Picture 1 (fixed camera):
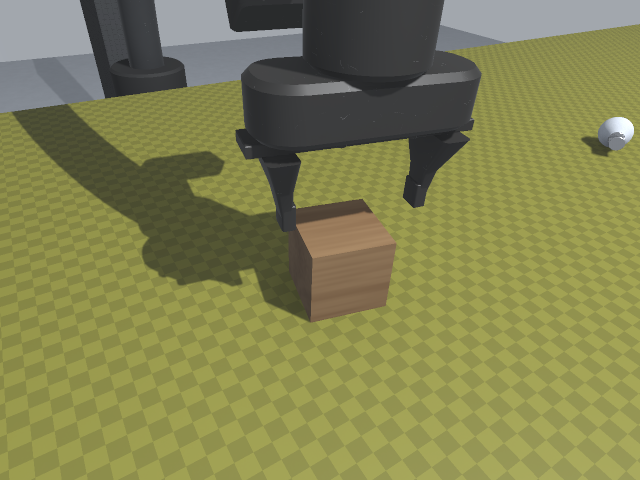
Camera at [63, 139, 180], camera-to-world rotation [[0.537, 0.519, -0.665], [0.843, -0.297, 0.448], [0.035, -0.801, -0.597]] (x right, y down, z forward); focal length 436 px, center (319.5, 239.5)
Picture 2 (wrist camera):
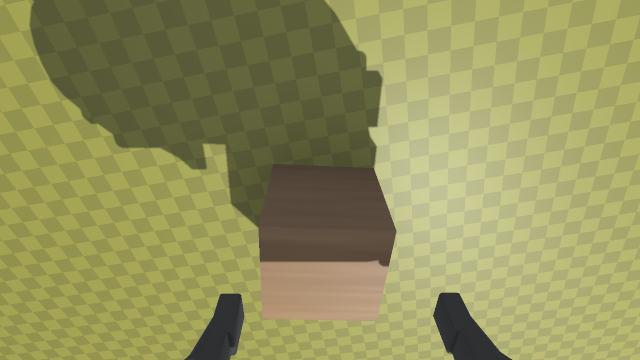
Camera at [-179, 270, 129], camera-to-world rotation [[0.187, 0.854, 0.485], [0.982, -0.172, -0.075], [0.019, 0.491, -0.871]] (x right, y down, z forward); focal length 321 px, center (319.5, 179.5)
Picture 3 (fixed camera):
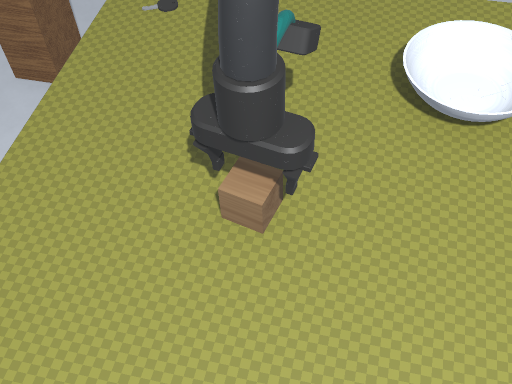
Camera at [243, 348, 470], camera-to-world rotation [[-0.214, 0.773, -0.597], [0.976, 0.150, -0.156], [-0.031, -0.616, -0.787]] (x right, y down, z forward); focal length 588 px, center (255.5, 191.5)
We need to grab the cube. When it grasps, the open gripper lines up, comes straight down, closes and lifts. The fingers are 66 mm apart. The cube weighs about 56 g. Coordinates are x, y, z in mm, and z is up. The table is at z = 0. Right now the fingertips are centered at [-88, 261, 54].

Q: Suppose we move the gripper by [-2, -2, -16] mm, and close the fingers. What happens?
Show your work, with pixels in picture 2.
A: Open fingertips: [244, 267] and [417, 267]
Their height above the table: 39 mm
Way in: clear.
The fingers overlap it by 7 mm from their tips.
Width at the pads: 45 mm
Once gripped, the pads press on it head-on.
Weight: about 56 g
Center of mass: [322, 238], 1 mm horizontally from the middle of where it's gripped
The pads can hold that.
Answer: It's held firmly, and lifts cleanly.
